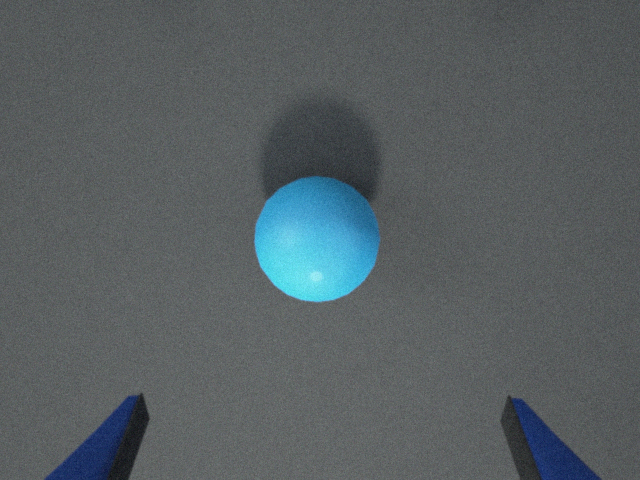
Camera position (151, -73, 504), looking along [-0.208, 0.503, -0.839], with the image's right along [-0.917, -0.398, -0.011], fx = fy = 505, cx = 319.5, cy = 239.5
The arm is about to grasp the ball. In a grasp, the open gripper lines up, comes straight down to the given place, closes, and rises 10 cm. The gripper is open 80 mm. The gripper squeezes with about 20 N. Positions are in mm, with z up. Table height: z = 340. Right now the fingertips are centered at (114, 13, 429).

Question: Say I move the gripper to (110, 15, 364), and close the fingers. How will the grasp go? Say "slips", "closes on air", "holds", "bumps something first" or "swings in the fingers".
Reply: holds

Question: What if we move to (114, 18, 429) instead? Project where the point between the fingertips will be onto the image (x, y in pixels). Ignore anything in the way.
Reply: (315, 420)

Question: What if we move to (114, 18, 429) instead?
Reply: (318, 420)

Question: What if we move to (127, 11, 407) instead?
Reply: (282, 320)
